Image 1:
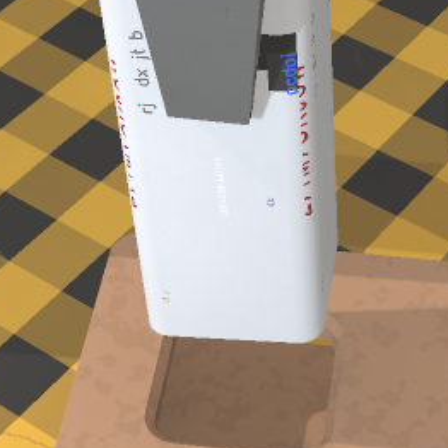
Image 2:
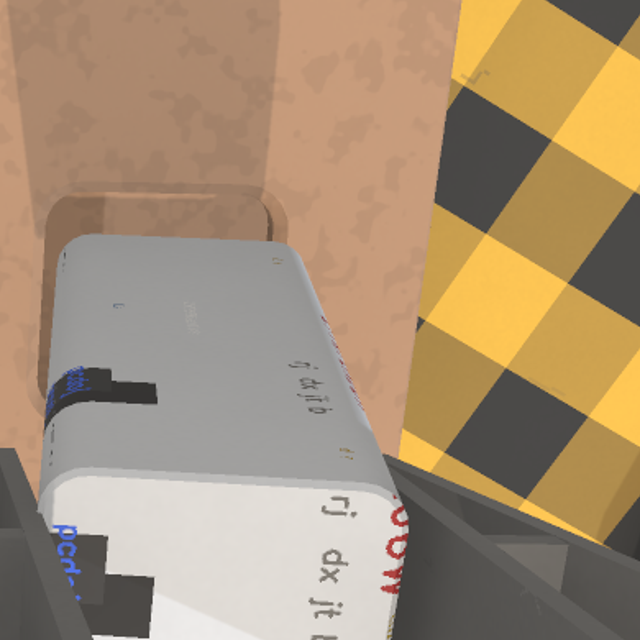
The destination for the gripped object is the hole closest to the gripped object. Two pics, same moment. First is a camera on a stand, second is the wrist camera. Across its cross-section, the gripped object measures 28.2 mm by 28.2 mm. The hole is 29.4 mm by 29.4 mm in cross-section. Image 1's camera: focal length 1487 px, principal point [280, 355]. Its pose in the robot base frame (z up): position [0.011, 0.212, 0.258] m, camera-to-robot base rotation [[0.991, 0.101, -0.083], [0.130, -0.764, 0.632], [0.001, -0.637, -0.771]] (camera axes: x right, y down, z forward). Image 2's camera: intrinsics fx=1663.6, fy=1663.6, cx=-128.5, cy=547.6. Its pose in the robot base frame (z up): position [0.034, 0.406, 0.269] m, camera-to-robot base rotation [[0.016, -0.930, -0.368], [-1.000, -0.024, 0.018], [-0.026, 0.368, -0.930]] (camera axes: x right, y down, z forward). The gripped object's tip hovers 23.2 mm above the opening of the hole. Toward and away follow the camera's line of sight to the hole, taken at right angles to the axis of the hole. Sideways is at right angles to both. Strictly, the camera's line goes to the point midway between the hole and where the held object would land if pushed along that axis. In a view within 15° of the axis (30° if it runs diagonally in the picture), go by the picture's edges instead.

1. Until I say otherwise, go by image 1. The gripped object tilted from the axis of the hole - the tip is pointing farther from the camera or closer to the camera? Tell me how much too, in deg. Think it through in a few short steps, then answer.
If it were straight, the gripped object would be seen about 42° from end-on
It's seen about 48° from end-on
Its tail end leans 48 - 42 = 6° farther from the camera, so its tip points closer to the camera
So: 6° closer
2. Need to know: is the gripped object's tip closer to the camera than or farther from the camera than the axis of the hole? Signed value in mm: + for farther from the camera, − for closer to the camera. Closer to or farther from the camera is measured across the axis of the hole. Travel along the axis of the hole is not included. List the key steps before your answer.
Image 1: tip at [246, 282], hole at [247, 375]
Image 2: tip at [172, 353], hole at [154, 308]
Let g be the gap along the axis, d the offset away from image 1's camera, and s the offset to the right in image 1
s ≈ 0.2 mm
In image 1 it looks 15.3 mm out along the axis: 0.63 g + 0.78 d = 15.3
In image 2 it looks -0.8 mm across the axis (right is positive): -0.92 d + 0.39 s = -0.8
Solving: g = 23.1 mm, d = 1.0 mm
So: 1.0
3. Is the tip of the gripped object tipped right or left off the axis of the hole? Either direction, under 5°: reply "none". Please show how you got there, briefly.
Tip at [246, 282]
20 mm back along its center line: [237, 186]
If it were straight, that would be at [243, 194]
The difference has a component of 6.3 px left
At about 6.47 px/mm, that's 6.3 / 6.47 = 1.0 mm
Its tail end leans asin(1.0 / 20) = 3° that way, so its tip points right
So: none
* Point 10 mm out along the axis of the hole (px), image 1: [246, 338]
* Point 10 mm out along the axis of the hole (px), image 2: [165, 327]
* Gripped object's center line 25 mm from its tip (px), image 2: [181, 430]
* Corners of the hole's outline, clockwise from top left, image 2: [48, 193], [279, 197], [256, 418], [36, 413]
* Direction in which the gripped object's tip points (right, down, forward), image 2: [0.12, -0.42, 0.90]
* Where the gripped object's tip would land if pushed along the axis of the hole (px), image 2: [146, 308]
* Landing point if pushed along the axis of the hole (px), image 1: [248, 370]
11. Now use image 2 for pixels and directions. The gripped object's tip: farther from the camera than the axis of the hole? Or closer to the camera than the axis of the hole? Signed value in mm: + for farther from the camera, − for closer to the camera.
-0.6
